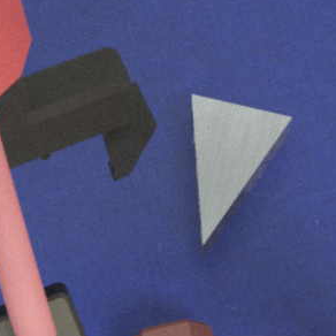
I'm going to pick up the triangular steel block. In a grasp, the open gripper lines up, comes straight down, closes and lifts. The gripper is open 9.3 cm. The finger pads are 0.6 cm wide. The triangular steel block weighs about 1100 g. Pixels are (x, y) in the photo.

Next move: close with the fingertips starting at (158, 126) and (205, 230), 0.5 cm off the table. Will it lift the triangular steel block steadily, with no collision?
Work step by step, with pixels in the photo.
Way in: a finger hits the triangular steel block at (209, 216).
Answer: No.
